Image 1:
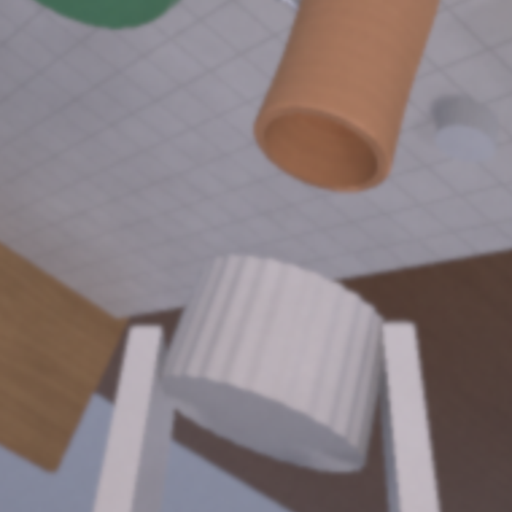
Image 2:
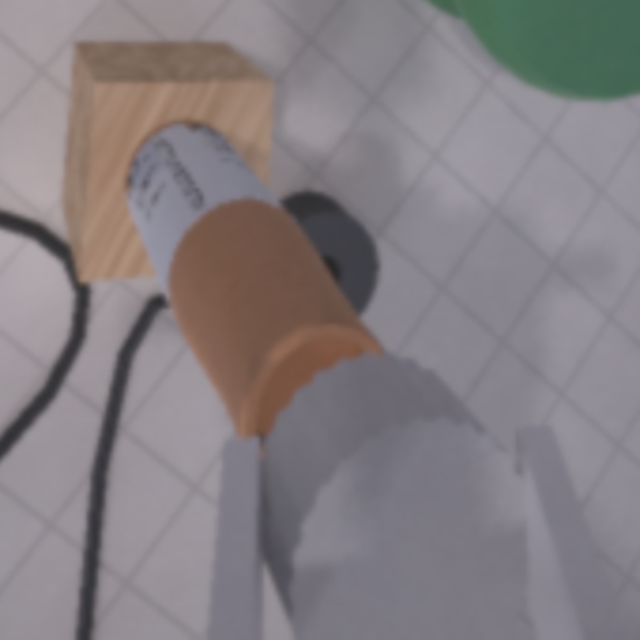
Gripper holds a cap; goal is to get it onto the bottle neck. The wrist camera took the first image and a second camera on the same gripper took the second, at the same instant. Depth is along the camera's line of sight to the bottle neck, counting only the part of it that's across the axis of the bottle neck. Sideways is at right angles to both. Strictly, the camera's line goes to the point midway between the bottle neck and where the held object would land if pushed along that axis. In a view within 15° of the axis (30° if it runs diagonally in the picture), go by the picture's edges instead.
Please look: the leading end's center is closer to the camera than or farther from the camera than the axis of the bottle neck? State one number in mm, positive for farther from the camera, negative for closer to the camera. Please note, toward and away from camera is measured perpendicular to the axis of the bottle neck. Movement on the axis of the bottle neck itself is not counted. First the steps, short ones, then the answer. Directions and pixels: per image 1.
Image 1: leading end at (291, 307), bottle neck at (319, 151)
Image 2: leading end at (365, 479), bottle neck at (322, 409)
Let g be the gap along the axis, d the offset away from image 1's camera, and s the offset to the right in image 1
s ≈ 3.1 mm
In image 1 it looks 21.8 mm out along the axis: 0.85 g + 0.52 d - 0.01 s = 21.8
In image 2 it looks 8.7 mm out along the axis: 0.55 g - 0.64 d - 0.53 s = 8.7
Solving: g = 23.3 mm, d = 3.9 mm
Answer: 3.9

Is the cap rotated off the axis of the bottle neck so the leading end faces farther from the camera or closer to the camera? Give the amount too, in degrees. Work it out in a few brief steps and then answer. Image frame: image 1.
If it were straight, the cap would be seen about 70° from end-on
It's seen about 71° from end-on
Its tail end leans 71 - 70 = 1° farther from the camera, so its leading end points closer to the camera
Answer: closer, 1 degree
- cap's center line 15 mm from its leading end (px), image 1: (257, 423)
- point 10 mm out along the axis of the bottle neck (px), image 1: (302, 205)
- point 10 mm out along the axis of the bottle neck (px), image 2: (346, 449)
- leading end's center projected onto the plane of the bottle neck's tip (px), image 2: (305, 380)
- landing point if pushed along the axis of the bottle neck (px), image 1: (333, 170)
